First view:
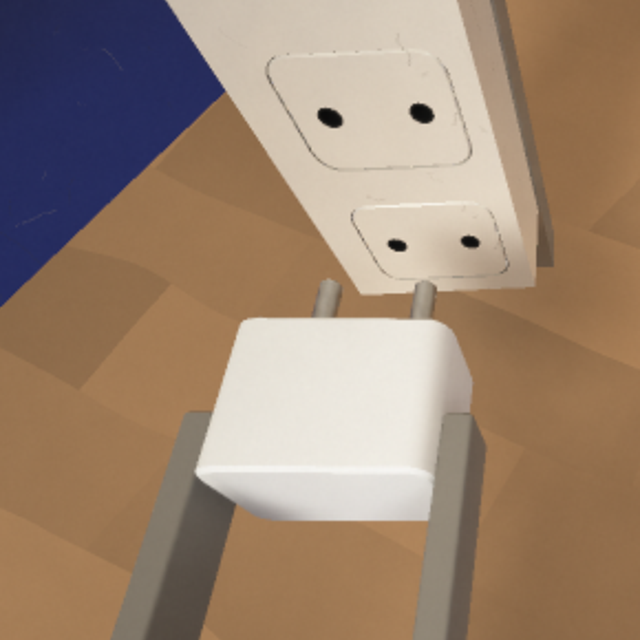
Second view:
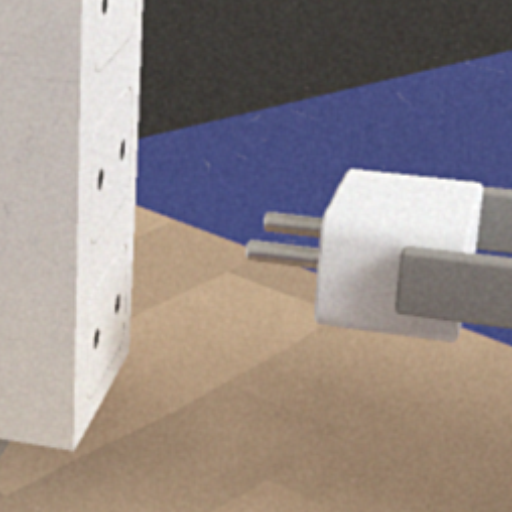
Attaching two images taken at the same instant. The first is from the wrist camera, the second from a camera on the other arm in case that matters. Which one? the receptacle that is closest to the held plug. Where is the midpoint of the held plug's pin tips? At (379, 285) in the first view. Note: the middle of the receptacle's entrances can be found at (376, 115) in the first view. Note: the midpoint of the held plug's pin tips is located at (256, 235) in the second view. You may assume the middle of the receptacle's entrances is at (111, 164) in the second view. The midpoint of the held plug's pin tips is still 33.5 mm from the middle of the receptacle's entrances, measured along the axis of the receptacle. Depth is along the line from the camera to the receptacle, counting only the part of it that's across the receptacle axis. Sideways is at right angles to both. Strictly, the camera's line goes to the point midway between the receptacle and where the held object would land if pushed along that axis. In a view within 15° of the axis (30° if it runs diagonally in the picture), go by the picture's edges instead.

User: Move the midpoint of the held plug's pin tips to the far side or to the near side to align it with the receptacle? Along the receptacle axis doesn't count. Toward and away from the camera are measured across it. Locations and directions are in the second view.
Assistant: Near side
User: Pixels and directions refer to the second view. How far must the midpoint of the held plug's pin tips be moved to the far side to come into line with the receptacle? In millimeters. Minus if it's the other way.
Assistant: -5.0
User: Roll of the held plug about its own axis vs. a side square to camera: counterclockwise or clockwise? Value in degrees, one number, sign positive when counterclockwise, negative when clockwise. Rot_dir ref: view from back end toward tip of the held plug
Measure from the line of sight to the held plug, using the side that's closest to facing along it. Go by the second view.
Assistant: +21
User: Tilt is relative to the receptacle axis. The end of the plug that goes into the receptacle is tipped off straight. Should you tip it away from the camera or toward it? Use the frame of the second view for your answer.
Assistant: toward
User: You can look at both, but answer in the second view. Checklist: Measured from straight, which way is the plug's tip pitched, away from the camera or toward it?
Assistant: The tip is pitched 2° away from the camera.
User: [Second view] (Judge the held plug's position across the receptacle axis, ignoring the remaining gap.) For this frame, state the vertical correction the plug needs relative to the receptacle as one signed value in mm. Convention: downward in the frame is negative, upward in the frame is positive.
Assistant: +11.7 mm
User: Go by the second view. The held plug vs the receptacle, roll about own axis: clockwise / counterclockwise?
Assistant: Clockwise
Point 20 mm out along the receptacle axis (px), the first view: (362, 188)
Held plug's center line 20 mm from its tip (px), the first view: (362, 369)
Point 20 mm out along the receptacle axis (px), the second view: (199, 174)
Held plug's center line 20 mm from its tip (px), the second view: (347, 246)
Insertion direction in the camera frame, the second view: [-0.96, -0.14, 0.25]
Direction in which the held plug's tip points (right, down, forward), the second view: [-0.95, -0.13, 0.28]
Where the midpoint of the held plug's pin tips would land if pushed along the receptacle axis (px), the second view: (110, 216)
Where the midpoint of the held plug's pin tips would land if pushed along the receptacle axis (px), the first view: (398, 163)
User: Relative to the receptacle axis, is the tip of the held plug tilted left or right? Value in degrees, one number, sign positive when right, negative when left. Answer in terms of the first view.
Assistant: +2
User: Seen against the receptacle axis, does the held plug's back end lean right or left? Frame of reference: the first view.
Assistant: Left
